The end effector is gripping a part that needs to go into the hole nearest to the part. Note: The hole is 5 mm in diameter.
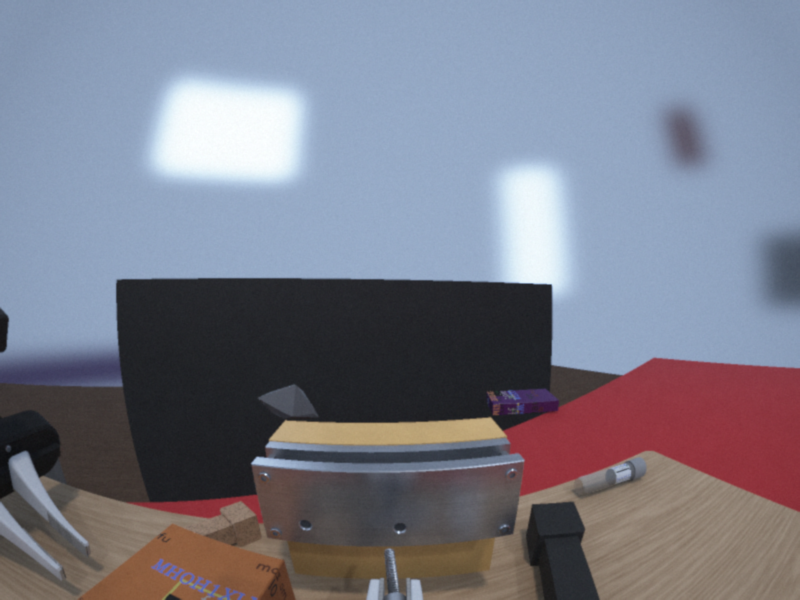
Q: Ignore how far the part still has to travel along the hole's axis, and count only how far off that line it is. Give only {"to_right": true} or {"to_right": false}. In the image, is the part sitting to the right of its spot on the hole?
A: {"to_right": false}
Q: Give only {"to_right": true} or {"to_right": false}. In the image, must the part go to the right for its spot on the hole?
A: {"to_right": true}
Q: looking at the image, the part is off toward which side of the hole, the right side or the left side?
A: the left side
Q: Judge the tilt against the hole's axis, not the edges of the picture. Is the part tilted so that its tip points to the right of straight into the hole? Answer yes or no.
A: no
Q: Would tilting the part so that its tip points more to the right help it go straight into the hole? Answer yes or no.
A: yes
